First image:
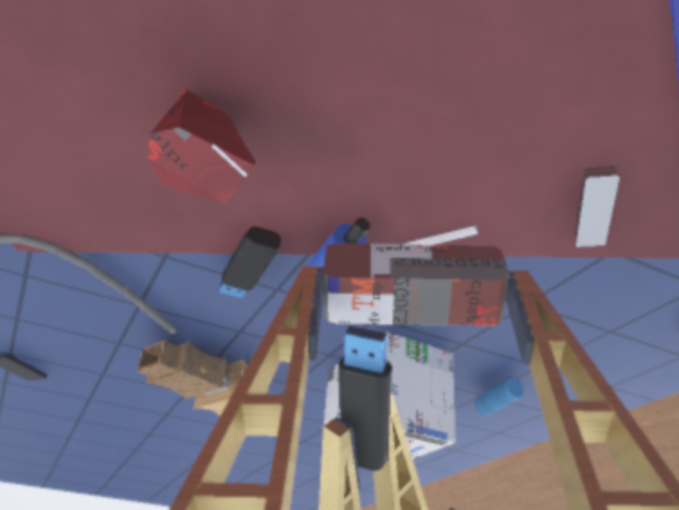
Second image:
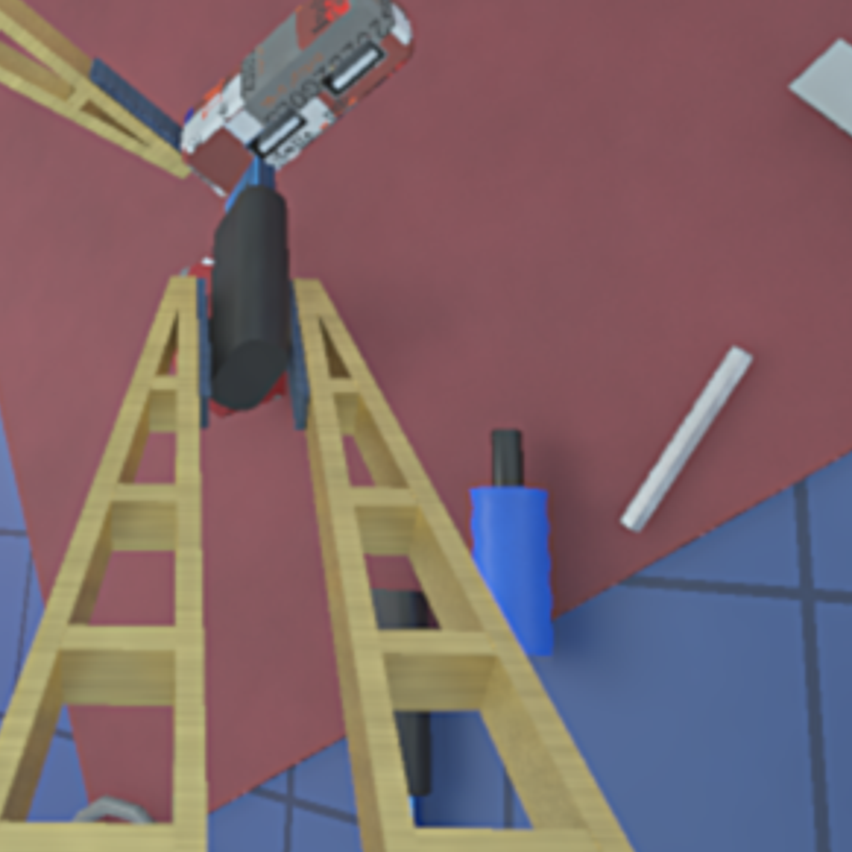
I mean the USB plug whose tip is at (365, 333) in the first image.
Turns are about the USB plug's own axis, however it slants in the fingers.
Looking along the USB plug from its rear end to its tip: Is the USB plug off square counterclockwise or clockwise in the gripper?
clockwise

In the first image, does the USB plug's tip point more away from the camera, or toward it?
toward
